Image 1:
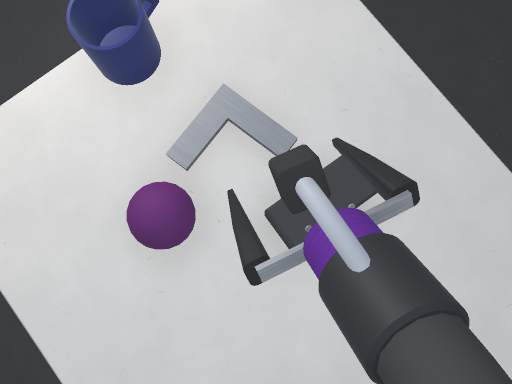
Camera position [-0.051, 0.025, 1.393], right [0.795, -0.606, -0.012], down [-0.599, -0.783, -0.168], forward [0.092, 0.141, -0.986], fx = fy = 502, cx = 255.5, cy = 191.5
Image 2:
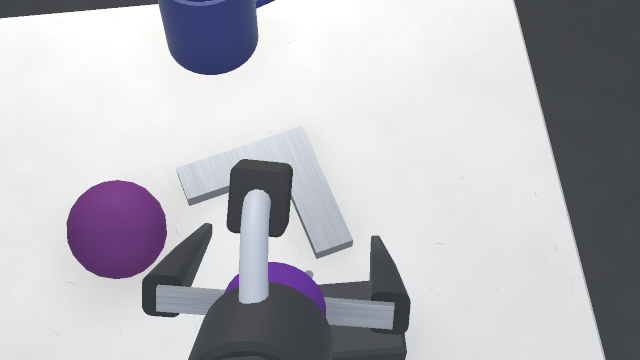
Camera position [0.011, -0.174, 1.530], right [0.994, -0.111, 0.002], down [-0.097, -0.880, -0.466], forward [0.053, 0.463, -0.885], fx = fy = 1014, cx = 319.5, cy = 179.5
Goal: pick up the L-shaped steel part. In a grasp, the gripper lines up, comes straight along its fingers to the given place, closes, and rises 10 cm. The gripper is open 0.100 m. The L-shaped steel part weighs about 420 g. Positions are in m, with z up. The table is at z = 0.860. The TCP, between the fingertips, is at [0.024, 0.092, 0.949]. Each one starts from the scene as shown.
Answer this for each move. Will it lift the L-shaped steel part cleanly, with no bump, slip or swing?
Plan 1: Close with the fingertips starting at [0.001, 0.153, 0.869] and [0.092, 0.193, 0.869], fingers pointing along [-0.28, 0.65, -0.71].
Yes
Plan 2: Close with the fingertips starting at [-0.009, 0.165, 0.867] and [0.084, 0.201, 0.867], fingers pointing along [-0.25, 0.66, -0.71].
Yes
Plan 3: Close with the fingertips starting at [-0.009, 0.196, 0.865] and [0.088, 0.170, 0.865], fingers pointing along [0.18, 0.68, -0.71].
No
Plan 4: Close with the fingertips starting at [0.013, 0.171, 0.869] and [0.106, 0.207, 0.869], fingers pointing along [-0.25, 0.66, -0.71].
Yes
